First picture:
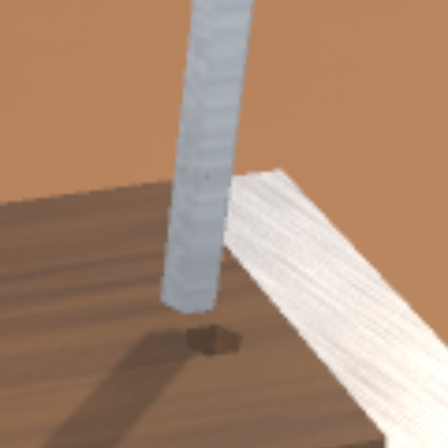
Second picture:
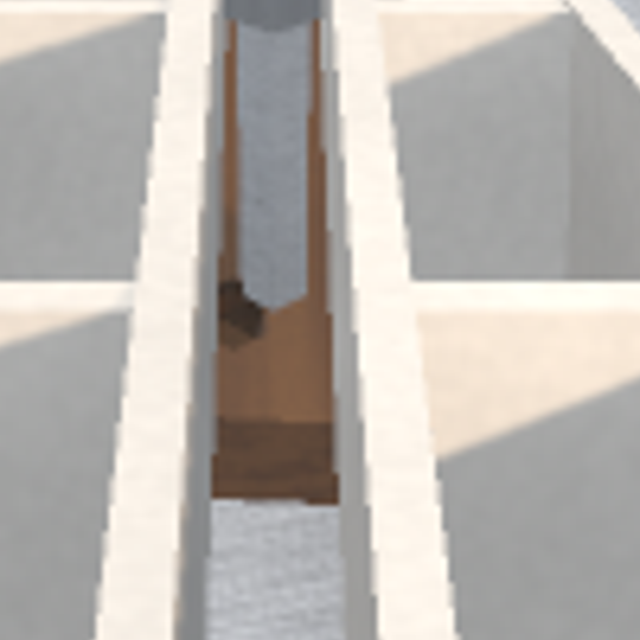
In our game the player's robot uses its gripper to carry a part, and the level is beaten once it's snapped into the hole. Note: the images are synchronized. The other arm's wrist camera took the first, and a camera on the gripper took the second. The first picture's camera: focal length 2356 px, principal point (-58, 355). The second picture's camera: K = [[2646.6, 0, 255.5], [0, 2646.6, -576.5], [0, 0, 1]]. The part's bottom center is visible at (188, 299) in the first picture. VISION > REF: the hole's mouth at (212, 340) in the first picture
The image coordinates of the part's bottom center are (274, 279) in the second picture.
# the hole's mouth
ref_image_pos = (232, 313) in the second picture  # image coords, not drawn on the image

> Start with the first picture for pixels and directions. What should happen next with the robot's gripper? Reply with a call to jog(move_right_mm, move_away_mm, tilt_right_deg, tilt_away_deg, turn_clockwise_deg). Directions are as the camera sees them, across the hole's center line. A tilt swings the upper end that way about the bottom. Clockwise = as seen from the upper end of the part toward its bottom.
jog(2.4, -2.0, -3, 6, 0)
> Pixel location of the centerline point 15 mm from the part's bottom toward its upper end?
(204, 163)
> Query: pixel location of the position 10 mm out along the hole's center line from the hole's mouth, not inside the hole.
(218, 245)
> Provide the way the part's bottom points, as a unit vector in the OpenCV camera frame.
[-0.03, 0.79, 0.61]
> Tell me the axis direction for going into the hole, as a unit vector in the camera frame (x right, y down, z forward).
[0.00, 0.86, 0.52]
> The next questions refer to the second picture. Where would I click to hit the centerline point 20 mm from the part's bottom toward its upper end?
(273, 137)
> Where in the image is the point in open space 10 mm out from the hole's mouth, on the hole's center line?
(247, 247)
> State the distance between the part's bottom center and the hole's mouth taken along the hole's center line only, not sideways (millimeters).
3.1
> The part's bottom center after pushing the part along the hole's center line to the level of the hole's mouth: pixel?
(269, 299)
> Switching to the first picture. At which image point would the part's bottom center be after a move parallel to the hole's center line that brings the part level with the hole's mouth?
(187, 327)
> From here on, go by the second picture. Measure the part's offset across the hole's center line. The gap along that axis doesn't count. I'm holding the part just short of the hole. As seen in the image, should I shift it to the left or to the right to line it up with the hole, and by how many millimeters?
To the left, 2.5 mm
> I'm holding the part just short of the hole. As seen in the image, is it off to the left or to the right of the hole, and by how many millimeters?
To the right, 2.5 mm
